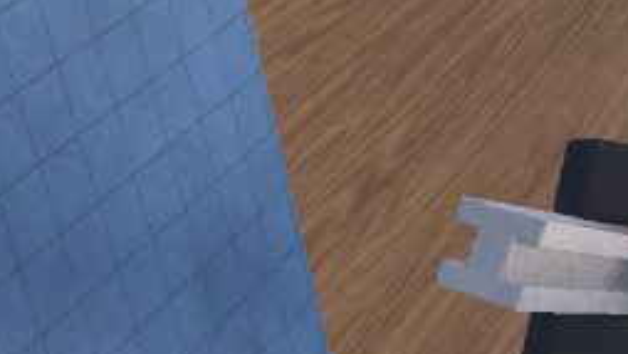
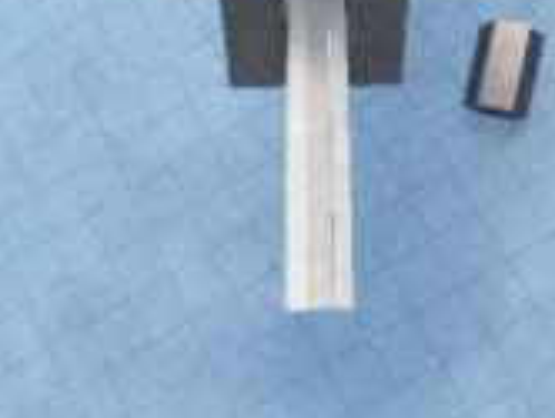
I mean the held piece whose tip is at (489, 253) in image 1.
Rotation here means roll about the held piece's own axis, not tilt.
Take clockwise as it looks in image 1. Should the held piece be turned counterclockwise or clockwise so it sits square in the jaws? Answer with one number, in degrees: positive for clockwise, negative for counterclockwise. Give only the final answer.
-6.6
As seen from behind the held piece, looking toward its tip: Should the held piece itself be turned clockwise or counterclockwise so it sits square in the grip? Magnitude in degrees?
clockwise, 6.6°
